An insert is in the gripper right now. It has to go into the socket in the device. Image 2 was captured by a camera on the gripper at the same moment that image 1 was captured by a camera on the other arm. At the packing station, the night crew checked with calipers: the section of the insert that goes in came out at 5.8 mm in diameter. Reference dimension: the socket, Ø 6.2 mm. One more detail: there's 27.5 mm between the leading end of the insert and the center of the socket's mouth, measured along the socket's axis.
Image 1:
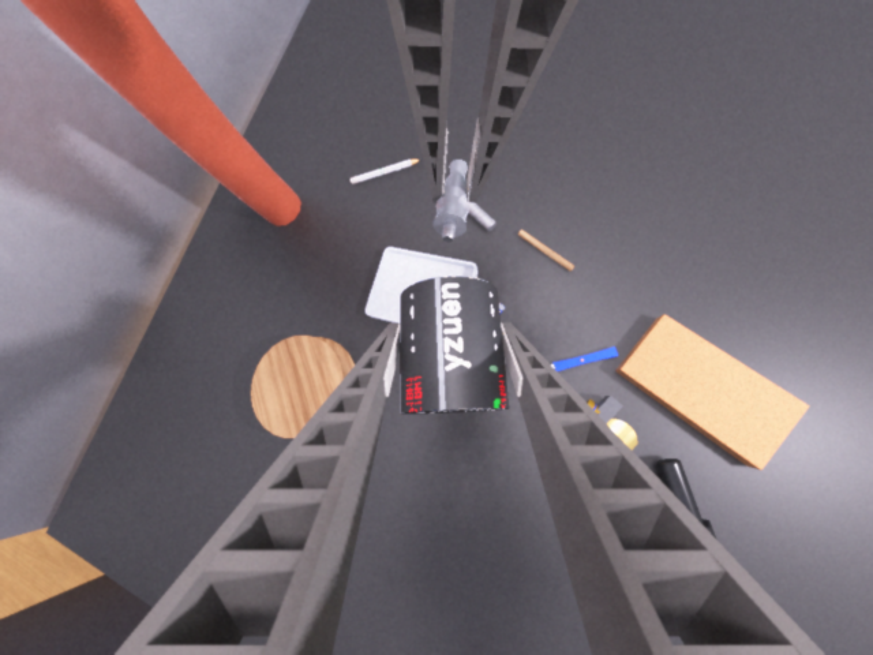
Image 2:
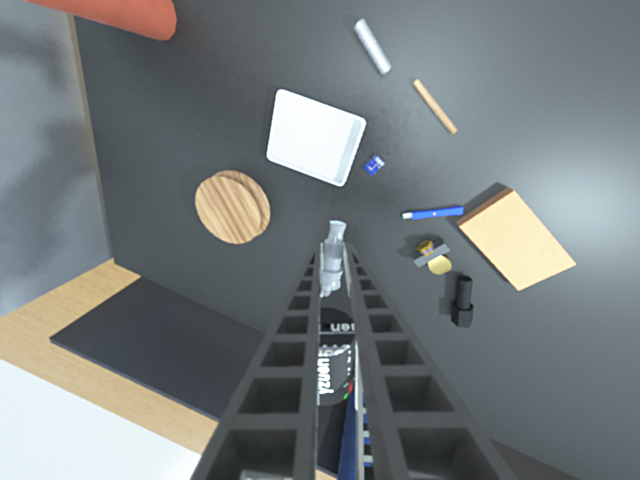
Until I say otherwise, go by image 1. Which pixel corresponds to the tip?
(447, 239)
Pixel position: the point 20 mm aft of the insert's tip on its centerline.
(452, 205)
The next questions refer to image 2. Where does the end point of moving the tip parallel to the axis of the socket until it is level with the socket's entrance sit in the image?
(326, 328)
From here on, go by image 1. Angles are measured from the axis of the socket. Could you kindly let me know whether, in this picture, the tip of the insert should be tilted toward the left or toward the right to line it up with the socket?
The tip should be tilted toward the right.
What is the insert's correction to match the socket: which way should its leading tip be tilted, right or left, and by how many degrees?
Right, 9 degrees
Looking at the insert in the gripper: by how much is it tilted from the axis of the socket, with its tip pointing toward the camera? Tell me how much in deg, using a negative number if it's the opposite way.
7
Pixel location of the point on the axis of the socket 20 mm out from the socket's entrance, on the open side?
(448, 256)
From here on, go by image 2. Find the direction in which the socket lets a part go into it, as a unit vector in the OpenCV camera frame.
[0.02, 0.91, 0.42]
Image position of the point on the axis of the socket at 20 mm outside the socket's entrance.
(325, 301)
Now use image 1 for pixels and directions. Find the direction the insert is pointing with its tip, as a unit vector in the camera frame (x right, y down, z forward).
[-0.13, 0.91, -0.39]
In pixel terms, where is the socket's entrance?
(450, 298)
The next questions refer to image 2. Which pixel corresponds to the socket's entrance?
(326, 325)
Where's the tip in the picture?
(325, 294)
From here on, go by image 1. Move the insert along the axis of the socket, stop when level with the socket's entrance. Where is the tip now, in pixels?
(450, 296)
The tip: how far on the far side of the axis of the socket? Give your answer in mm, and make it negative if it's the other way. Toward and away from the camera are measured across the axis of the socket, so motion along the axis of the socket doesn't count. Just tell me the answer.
-2
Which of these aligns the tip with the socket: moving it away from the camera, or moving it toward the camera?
Away
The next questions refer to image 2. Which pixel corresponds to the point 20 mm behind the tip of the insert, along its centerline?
(330, 264)
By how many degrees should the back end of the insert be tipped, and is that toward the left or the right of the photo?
10°, toward the left.
